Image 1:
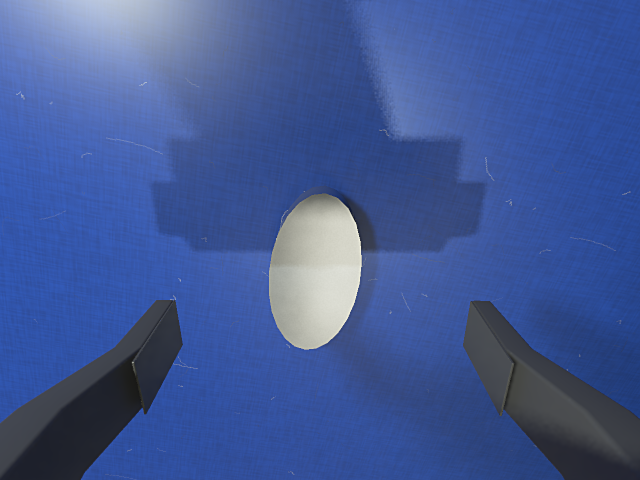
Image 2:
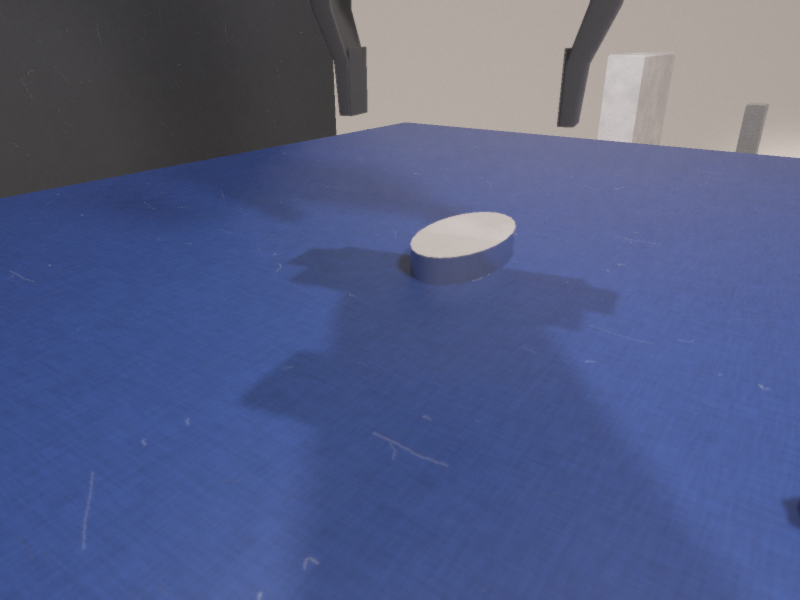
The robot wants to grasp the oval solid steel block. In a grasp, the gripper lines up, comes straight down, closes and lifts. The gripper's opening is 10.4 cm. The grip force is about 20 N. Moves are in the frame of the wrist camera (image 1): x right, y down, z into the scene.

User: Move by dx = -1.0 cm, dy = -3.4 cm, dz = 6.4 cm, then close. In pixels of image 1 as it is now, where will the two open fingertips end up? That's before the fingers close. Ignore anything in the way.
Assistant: (204, 232) and (401, 233)

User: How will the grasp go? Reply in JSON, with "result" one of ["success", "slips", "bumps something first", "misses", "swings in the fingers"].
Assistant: {"result": "success"}
